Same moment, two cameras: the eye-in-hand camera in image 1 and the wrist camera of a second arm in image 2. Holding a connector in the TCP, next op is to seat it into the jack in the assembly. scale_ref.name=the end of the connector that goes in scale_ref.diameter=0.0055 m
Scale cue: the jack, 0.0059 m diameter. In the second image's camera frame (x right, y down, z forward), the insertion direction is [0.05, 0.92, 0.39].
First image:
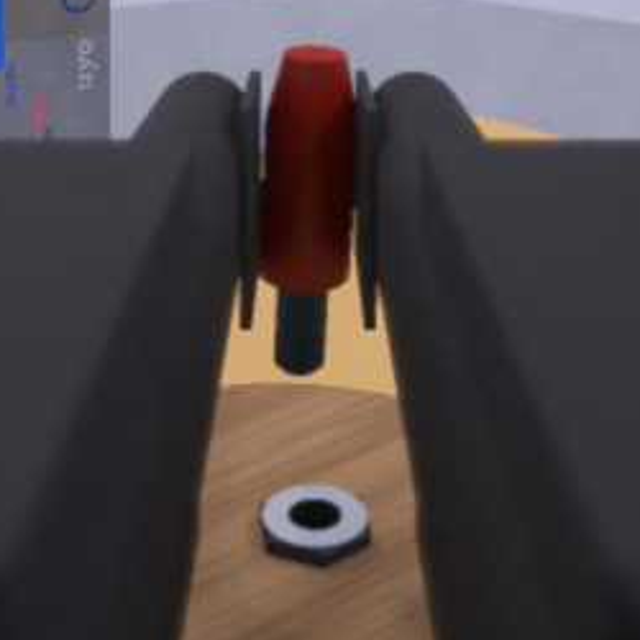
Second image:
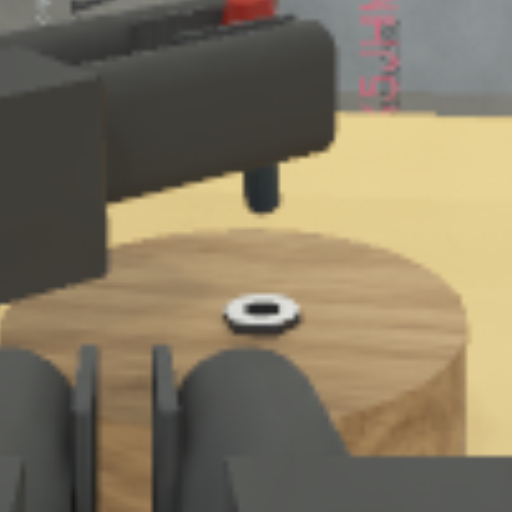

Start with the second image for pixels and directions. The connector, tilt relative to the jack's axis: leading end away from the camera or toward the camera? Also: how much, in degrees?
away, 4 degrees
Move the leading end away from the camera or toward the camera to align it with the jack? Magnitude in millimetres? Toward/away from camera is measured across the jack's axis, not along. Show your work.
The second image: leading end at (263, 209), jack at (261, 309)
The first image: leading end at (298, 366), jack at (314, 514)
Let g be the gap along the axis, d the offset away from the second image's camera, and s the offset to the right in the second image
s ≈ 0.6 mm
In the second image it looks 15.4 mm out along the axis: 0.91 g + 0.42 d = 15.4
In the first image it looks -2.1 mm across the axis (right is positive): -0.81 d + 0.59 s = -2.1
Solving: g = 15.5 mm, d = 3.0 mm
Final answer: toward, 3.0 mm
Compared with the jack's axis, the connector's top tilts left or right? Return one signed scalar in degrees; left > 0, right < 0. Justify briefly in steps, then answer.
Leading end at (263, 209)
30 mm back along its center line: (249, 25)
If it were straight, that would be at (257, 20)
The difference has a component of 8.2 px left
At about 6.82 px/mm, that's 8.2 / 6.82 = 1.2 mm
Its top leans asin(1.2 / 30) = 2° that way, so its leading end points right
Final answer: 2
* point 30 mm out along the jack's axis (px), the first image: (320, 245)
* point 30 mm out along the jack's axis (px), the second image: (256, 127)
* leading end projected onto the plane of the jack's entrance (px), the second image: (265, 301)
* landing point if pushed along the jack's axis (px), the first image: (295, 501)
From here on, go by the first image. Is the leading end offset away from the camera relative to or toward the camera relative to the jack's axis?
away
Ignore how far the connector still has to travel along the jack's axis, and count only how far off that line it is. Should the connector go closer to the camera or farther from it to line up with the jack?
Closer
